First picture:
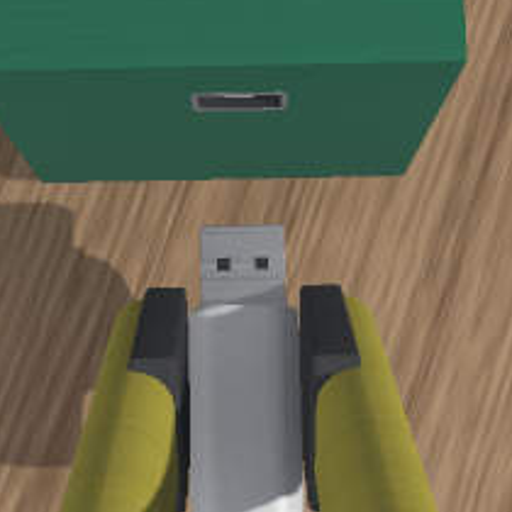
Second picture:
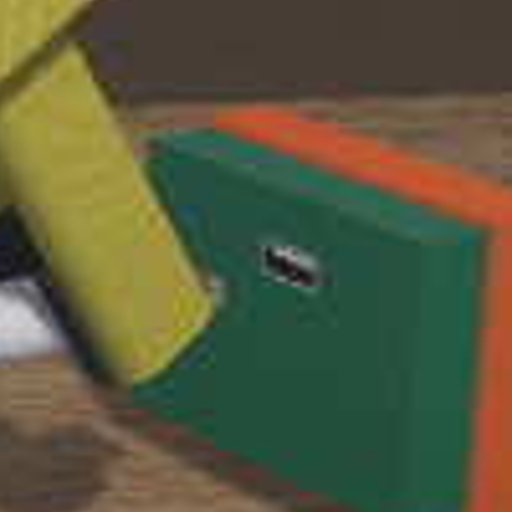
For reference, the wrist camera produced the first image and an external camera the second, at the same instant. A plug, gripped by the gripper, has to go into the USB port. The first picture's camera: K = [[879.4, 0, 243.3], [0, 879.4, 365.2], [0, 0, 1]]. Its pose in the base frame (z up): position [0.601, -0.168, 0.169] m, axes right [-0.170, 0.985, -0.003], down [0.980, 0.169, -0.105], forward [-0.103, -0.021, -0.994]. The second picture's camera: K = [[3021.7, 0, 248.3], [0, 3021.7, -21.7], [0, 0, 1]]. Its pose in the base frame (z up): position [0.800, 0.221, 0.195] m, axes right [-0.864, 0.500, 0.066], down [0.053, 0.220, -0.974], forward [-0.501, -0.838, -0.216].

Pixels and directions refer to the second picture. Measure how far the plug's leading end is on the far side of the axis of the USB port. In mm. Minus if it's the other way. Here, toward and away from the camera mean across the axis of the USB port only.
0.0

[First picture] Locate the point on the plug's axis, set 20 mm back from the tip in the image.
(244, 365)

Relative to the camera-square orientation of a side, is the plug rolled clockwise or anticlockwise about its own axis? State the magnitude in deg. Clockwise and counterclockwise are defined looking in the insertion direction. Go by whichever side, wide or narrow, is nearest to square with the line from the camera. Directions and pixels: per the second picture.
Clockwise, 24 degrees

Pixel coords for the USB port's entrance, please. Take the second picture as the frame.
(289, 264)

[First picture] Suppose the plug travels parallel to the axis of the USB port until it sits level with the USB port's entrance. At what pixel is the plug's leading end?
(239, 102)

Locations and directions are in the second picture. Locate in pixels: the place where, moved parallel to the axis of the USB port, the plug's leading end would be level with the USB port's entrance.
(289, 265)

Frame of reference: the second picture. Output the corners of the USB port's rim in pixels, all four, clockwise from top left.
(265, 240), (315, 260), (313, 289), (263, 268)

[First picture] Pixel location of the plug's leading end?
(242, 228)

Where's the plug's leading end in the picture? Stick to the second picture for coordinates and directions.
(199, 283)

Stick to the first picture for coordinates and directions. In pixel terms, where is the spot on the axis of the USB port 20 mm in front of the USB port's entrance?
(242, 234)

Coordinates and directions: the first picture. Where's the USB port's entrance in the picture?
(239, 101)

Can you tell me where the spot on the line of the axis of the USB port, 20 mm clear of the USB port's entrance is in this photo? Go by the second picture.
(195, 284)

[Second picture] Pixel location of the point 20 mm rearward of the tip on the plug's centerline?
(100, 304)

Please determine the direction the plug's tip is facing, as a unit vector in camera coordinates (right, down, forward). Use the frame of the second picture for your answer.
[0.75, -0.09, 0.65]

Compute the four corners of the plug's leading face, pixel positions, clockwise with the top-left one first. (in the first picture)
(199, 225), (284, 223), (282, 231), (201, 233)
